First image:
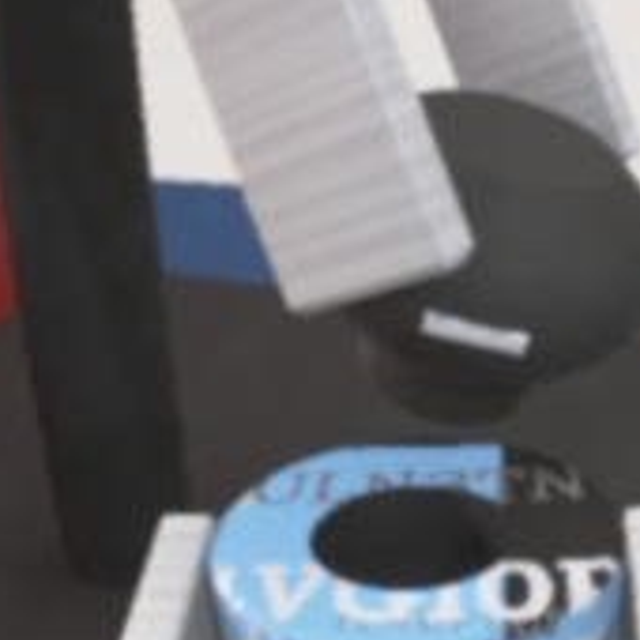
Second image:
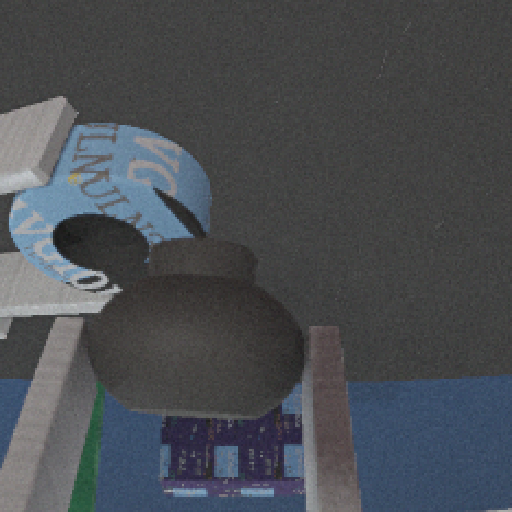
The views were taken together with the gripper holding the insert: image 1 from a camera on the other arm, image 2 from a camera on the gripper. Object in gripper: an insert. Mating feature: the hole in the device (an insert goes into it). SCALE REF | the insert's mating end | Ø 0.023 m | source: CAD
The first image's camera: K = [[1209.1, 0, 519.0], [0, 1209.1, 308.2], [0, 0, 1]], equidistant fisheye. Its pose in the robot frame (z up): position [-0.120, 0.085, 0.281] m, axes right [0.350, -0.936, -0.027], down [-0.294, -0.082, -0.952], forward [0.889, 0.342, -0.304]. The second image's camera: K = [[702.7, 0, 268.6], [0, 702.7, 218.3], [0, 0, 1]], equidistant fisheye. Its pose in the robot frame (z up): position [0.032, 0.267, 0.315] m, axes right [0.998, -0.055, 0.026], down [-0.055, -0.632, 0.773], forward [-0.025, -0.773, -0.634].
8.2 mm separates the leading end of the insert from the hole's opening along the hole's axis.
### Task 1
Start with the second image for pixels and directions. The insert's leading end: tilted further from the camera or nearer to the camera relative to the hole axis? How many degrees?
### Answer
Nearer, 19°
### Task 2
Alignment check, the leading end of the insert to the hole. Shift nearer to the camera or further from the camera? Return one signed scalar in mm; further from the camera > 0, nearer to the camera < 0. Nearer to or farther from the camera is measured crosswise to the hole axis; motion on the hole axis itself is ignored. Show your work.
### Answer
The second image: leading end at (203, 252), hole at (100, 245)
The first image: leading end at (442, 373), hole at (412, 534)
Let g be the gap along the axis, d the offset away from the second image's camera, and s the offset to the right in the second image
s ≈ 23.1 mm
In the second image it looks -2.4 mm out along the axis: 0.82 g + 0.57 d - 0.05 s = -2.4
In the first image it looks 20.5 mm out along the axis: 0.86 g - 0.34 d + 0.37 s = 20.5
Solving: g = 8.3 mm, d = -14.1 mm
So: 14.1
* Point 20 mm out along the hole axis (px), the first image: (401, 371)
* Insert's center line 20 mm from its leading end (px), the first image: (481, 240)
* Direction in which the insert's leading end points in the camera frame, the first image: [-0.27, 0.84, 0.48]
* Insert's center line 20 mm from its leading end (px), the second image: (197, 345)
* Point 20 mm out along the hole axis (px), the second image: (87, 318)
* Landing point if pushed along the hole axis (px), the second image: (205, 222)
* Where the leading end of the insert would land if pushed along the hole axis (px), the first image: (444, 430)
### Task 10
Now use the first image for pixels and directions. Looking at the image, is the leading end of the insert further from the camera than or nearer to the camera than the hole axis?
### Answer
Further
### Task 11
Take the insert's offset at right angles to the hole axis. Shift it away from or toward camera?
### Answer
Toward
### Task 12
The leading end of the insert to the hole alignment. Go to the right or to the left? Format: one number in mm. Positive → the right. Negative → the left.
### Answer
-4.7
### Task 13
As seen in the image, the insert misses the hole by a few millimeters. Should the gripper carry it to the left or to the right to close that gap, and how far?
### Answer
To the left, 4.7 mm
